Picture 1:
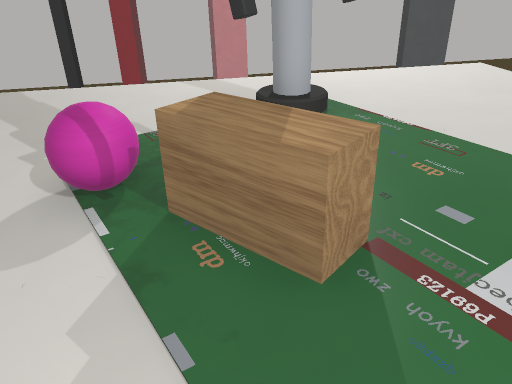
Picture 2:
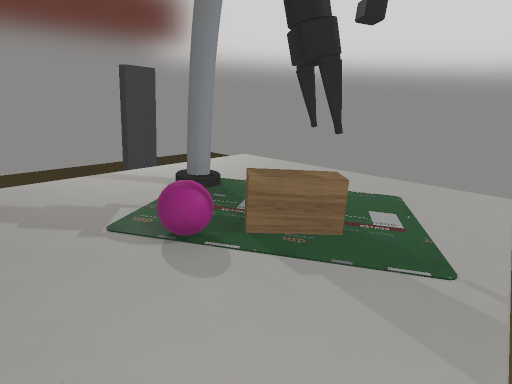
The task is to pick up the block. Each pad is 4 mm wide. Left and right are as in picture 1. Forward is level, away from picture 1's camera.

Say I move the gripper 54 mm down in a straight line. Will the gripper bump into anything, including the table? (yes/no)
no
